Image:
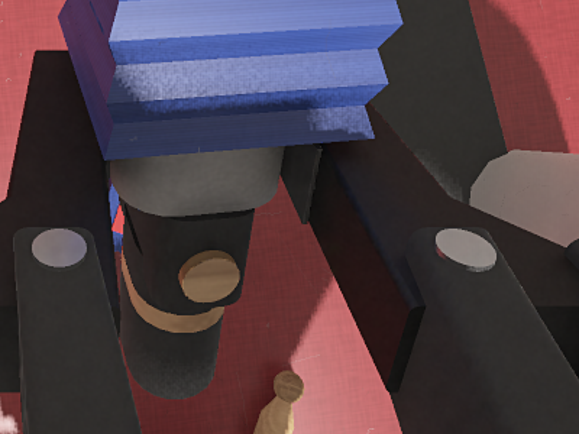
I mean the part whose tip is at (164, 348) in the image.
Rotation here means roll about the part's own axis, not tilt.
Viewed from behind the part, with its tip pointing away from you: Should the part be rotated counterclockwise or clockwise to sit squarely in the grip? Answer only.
clockwise
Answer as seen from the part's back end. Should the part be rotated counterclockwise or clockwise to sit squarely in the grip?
clockwise
